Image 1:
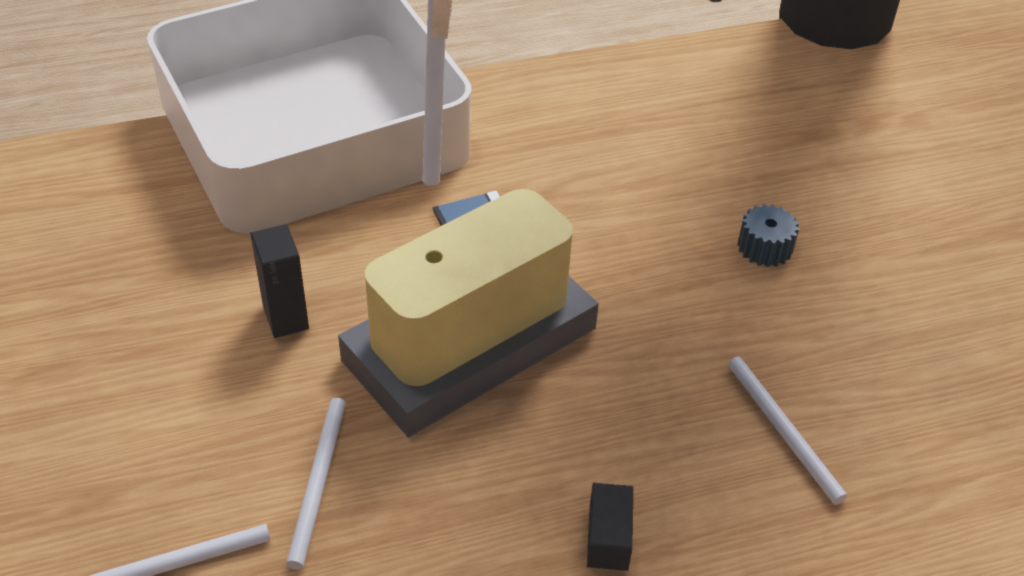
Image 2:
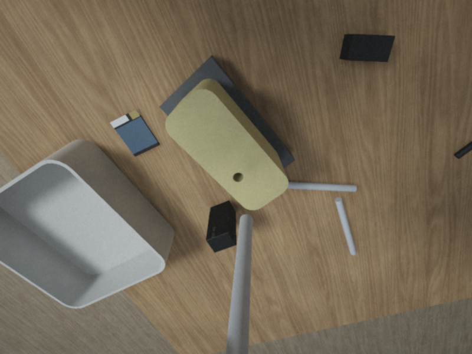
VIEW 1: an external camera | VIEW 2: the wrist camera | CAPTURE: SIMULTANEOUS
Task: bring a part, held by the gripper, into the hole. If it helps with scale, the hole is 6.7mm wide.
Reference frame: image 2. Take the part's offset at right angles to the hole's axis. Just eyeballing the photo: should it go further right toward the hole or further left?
It should go further left.
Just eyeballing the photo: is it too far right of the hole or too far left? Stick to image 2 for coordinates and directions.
It's too far right.
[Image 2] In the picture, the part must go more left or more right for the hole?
More left
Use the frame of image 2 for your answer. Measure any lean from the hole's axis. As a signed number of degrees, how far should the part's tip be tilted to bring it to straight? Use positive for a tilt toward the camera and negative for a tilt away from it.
+2°
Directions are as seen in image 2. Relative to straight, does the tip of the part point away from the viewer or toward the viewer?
away
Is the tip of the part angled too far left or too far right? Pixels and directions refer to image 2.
Too far right
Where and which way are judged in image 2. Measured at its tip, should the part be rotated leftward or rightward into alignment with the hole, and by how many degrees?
Leftward, 5°
